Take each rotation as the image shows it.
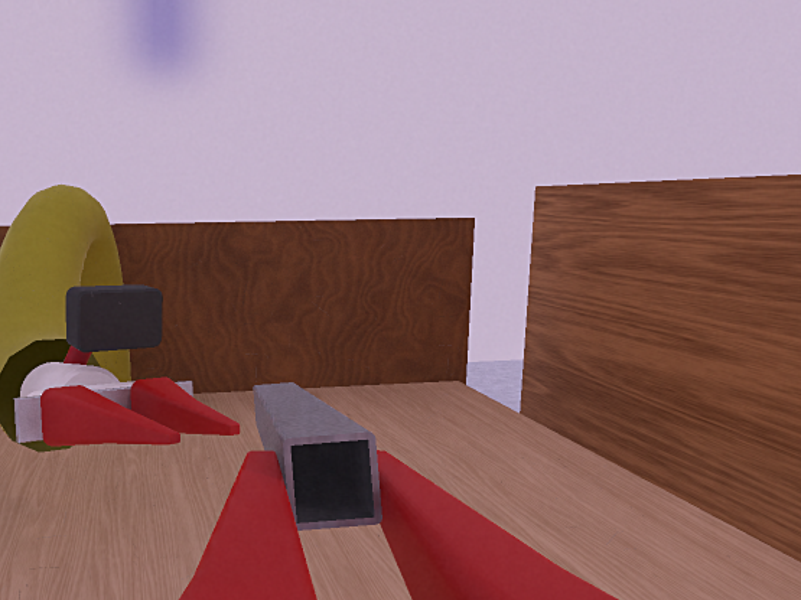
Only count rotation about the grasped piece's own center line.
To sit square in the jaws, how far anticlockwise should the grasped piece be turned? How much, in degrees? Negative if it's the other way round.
-4
